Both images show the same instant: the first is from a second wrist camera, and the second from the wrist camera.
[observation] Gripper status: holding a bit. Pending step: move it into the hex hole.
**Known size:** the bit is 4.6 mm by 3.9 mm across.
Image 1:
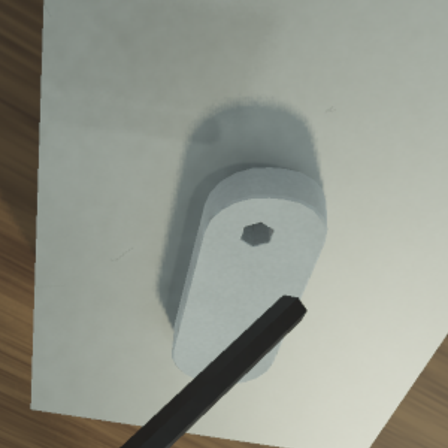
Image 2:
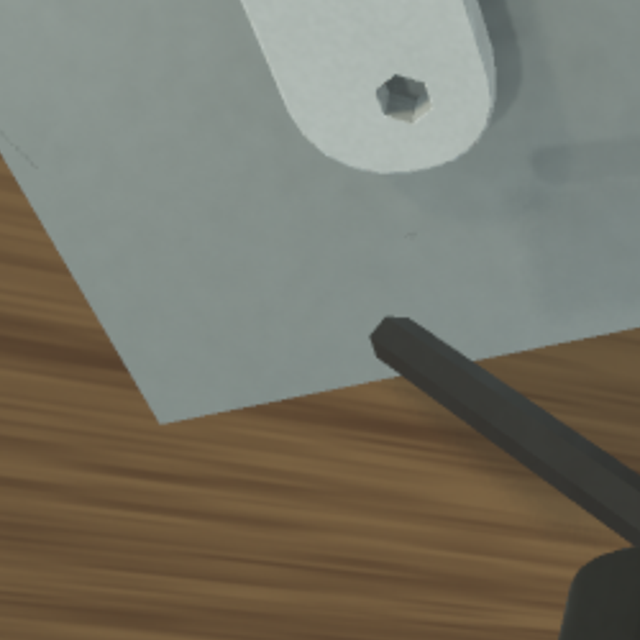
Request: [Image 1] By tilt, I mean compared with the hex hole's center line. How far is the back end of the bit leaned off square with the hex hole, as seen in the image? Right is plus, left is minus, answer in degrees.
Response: -33°

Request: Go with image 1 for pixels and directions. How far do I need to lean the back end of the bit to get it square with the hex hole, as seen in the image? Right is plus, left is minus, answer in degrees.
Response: 33°

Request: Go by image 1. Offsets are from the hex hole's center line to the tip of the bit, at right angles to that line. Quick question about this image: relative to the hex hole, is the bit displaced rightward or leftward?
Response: It's displaced rightward.

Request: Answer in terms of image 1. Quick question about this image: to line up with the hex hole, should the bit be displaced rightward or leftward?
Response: It should be displaced leftward.

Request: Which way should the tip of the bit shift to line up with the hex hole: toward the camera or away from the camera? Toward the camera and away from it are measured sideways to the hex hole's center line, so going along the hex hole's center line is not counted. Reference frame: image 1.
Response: Away
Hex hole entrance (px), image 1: [256, 234]
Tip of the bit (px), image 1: [293, 306]
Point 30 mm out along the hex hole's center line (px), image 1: [253, 372]
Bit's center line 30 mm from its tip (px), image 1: [157, 436]
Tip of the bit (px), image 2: [391, 336]
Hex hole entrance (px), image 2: [404, 99]
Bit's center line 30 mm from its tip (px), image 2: [582, 471]
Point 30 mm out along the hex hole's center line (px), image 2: [381, 258]
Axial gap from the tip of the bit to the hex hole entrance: 26 mm
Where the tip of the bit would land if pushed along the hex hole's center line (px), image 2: [408, 194]
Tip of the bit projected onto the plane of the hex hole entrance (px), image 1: [292, 186]

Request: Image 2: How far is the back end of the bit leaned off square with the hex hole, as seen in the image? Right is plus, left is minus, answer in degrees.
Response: 30°

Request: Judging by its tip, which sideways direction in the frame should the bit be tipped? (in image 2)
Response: Right
